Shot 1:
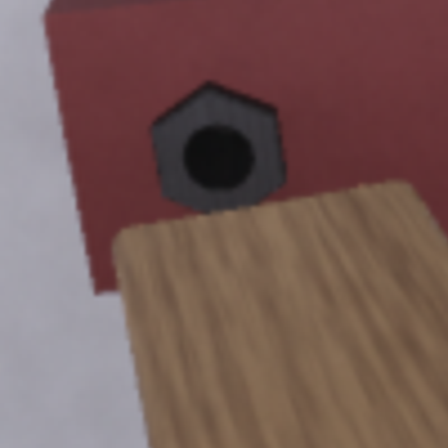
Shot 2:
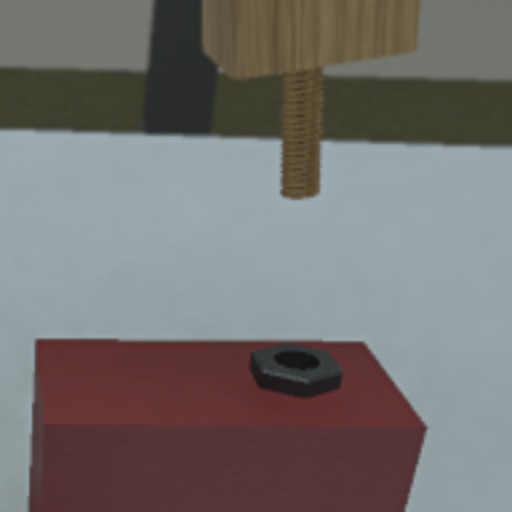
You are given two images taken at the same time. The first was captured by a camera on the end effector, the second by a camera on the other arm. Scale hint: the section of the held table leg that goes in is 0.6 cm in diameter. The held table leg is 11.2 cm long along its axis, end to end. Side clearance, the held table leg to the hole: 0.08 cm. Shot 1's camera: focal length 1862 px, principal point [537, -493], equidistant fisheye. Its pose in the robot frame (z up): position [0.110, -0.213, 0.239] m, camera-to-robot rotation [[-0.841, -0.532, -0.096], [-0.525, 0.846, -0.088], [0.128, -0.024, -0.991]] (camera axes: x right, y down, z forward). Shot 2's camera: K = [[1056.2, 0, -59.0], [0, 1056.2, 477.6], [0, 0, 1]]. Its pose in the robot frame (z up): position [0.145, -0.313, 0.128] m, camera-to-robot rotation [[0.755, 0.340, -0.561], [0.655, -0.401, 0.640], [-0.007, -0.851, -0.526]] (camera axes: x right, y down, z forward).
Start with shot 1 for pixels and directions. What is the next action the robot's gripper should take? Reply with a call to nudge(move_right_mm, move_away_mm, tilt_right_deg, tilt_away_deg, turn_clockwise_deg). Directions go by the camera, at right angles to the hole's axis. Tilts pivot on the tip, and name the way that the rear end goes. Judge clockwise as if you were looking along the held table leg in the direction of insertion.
nudge(-4.0, 0.6, -8, 1, 0)
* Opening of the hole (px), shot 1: [218, 157]
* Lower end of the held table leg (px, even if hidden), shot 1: [252, 252]
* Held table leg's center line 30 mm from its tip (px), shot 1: [306, 390]
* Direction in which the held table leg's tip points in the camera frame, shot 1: [-0.27, 0.03, 0.96]
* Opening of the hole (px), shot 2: [296, 360]
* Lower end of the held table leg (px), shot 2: [300, 193]
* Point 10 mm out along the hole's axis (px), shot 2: [307, 303]
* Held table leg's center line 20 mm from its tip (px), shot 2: [302, 56]
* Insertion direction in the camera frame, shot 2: [0.01, 0.85, 0.53]
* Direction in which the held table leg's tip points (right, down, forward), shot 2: [0.16, 0.85, 0.51]
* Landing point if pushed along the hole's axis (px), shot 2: [271, 359]
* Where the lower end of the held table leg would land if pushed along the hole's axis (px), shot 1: [257, 156]
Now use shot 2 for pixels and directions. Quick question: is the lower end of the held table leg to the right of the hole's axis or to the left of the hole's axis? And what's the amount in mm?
Left, 4.0 mm
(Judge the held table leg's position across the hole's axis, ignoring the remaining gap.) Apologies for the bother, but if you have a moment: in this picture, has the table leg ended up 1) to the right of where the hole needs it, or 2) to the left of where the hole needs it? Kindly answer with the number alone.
2
